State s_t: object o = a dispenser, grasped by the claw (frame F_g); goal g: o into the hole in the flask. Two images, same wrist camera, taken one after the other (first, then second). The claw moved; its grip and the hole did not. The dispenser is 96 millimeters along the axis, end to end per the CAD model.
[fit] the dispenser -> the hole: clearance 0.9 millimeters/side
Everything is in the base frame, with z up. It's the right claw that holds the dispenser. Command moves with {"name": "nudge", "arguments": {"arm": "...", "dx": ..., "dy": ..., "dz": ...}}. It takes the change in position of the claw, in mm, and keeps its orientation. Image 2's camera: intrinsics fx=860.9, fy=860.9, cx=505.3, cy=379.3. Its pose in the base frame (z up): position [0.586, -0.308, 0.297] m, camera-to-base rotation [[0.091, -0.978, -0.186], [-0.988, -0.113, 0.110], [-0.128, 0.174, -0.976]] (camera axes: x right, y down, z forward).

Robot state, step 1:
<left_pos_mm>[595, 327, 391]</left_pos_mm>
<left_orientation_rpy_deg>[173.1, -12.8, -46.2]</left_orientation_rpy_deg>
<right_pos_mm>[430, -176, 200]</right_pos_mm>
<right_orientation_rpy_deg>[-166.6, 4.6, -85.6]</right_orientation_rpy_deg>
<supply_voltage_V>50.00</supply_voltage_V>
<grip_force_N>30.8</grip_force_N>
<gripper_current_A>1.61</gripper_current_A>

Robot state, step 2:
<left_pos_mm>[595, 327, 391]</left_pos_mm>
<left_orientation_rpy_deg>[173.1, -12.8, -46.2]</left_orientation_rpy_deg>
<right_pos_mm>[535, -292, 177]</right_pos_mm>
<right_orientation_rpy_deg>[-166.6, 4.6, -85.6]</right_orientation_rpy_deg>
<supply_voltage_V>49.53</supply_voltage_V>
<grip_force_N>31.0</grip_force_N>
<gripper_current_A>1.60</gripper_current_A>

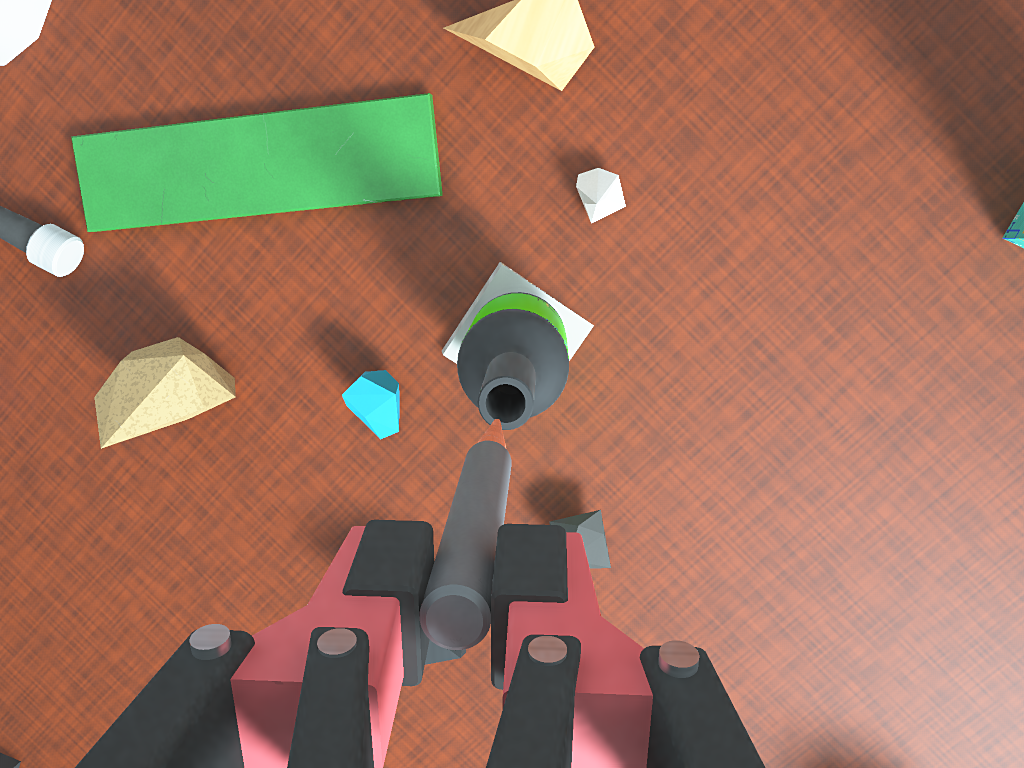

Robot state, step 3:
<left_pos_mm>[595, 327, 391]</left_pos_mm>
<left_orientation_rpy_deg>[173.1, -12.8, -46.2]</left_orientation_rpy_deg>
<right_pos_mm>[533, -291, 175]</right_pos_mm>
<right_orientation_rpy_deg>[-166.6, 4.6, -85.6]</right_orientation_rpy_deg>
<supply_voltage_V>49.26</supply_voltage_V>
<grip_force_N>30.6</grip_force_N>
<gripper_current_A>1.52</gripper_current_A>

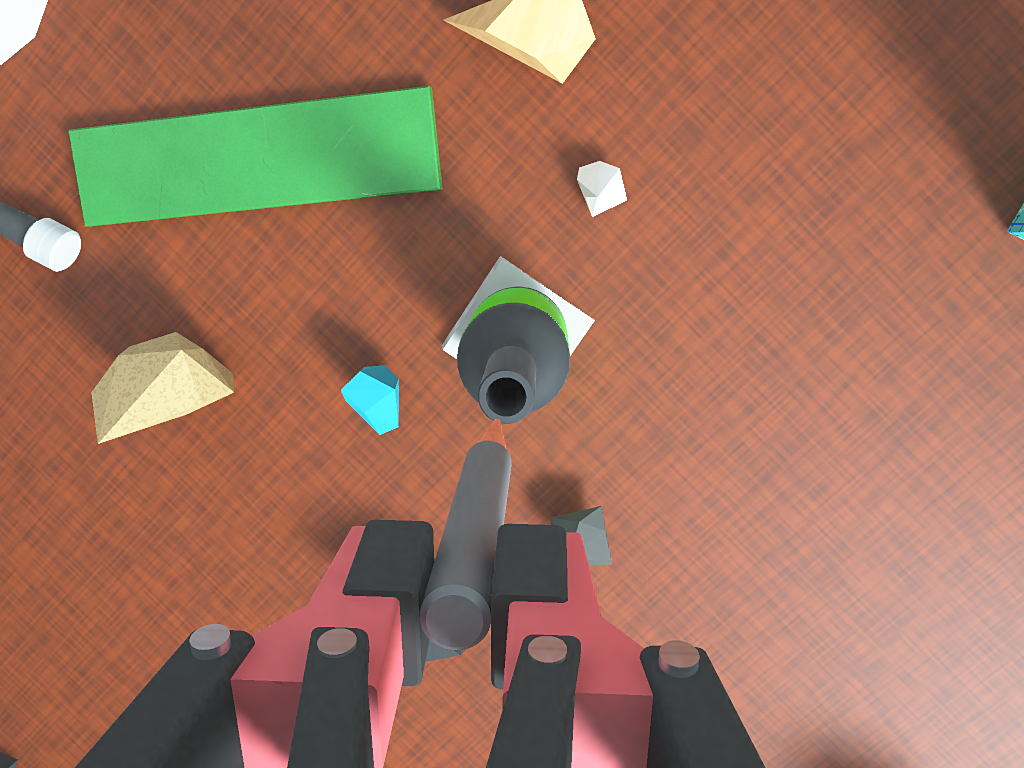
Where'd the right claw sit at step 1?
[430, -176, 200]

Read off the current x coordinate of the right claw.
533

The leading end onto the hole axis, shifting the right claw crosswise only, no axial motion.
{"name": "nudge", "arguments": {"arm": "right", "dx": 4, "dy": -1, "dz": 0}}

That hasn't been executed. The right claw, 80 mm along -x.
{"name": "nudge", "arguments": {"arm": "right", "dx": -80, "dy": 0, "dz": 0}}
